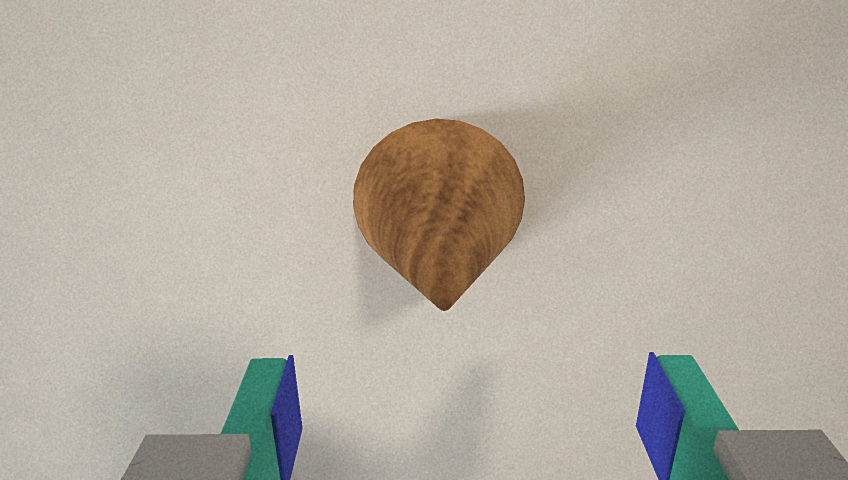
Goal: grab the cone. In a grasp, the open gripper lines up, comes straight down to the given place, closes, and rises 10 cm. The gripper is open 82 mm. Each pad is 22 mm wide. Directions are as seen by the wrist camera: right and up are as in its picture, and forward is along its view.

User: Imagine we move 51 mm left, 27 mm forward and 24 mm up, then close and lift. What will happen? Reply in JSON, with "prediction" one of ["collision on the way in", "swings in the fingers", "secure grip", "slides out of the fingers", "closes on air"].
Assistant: {"prediction": "collision on the way in"}
